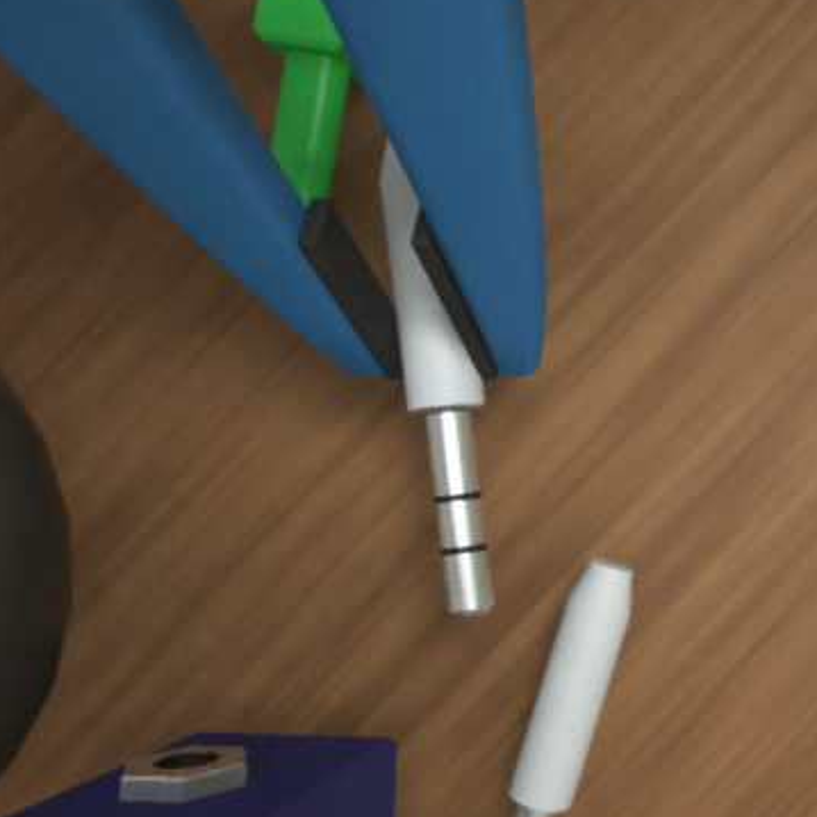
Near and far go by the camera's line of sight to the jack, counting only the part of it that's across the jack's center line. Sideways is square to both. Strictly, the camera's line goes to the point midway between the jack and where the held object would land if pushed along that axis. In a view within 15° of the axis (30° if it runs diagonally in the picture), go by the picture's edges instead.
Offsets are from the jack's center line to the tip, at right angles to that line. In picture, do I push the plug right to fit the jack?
No
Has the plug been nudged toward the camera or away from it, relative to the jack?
Away from it
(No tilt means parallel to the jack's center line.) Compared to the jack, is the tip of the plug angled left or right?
Right.
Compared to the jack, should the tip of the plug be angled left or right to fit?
Left.
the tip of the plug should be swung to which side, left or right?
left
